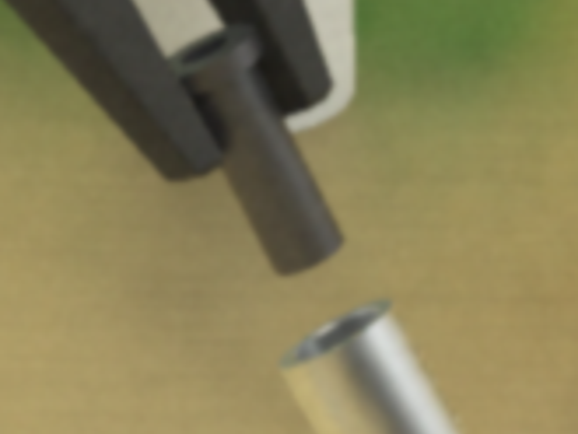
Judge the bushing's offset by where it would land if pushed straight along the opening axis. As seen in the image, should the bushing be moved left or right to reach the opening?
Left
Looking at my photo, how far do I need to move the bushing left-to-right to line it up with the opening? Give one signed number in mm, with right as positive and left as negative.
-2 mm
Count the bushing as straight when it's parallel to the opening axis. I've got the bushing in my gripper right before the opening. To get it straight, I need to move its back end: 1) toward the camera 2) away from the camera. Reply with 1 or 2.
2
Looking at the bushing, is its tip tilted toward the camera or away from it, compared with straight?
away
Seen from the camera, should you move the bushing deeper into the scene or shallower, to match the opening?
Deeper
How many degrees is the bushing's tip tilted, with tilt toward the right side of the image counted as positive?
-2°
